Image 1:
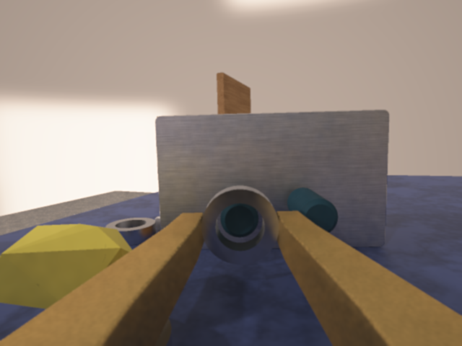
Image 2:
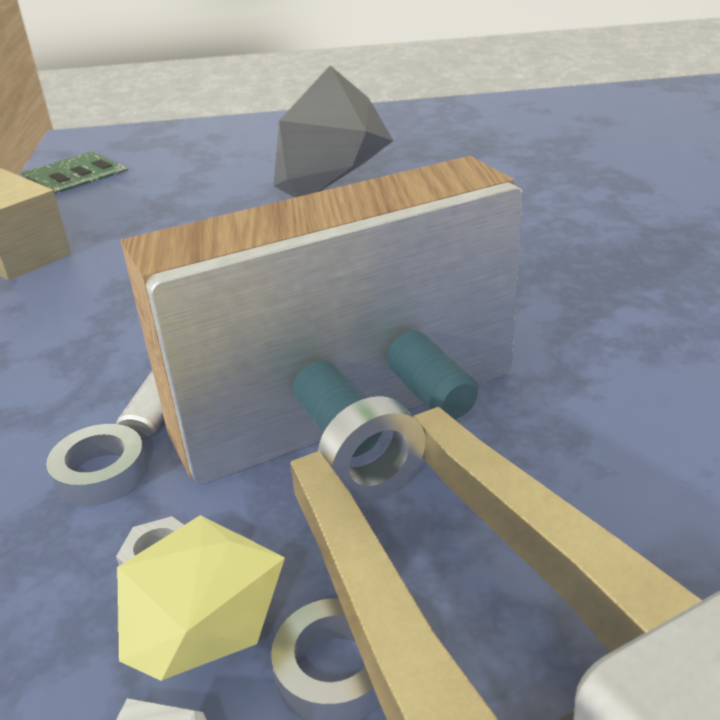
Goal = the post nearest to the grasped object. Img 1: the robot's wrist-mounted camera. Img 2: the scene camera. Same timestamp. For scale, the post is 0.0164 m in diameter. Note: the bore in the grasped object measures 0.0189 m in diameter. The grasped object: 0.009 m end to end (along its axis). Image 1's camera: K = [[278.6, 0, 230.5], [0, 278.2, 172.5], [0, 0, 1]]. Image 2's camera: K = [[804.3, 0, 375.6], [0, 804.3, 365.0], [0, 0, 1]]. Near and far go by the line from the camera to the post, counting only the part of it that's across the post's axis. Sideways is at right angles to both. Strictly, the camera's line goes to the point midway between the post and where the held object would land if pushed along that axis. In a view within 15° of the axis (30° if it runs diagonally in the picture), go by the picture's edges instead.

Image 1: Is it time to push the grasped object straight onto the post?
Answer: Yes. It's lined up and straight, so slide it straight on.
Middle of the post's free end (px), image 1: (239, 220)
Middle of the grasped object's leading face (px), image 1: (239, 220)
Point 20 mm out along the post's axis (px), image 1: (239, 235)
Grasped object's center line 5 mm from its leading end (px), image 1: (240, 224)
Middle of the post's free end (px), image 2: (361, 437)
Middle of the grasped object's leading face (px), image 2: (364, 440)
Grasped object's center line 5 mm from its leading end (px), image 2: (372, 450)
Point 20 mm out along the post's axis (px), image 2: (394, 478)
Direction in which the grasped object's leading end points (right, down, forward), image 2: [-0.47, -0.49, 0.74]
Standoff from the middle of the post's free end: 1.7 mm
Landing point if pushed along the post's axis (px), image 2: (362, 437)
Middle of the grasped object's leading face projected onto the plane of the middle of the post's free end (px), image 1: (239, 219)
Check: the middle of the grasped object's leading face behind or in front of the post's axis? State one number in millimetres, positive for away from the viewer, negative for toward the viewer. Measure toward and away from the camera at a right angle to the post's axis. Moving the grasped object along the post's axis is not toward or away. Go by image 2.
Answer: -0.1
